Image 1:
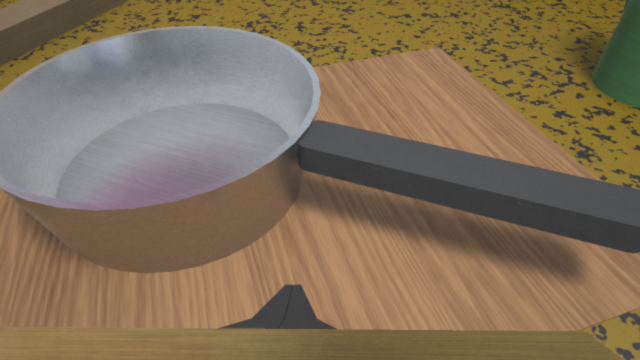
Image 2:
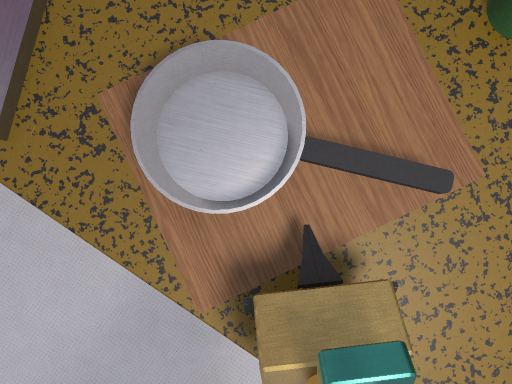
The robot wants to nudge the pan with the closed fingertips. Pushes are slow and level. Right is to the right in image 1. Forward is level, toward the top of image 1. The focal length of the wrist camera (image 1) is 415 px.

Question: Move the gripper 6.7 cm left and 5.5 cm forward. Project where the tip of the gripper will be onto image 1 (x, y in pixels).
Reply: [152, 189]

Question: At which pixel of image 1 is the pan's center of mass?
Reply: [190, 149]

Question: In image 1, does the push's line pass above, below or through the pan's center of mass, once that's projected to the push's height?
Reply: Below it

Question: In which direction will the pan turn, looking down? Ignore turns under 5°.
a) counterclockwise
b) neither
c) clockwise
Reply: c

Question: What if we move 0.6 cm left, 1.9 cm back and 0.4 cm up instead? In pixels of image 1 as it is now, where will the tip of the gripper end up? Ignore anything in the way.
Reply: [270, 343]
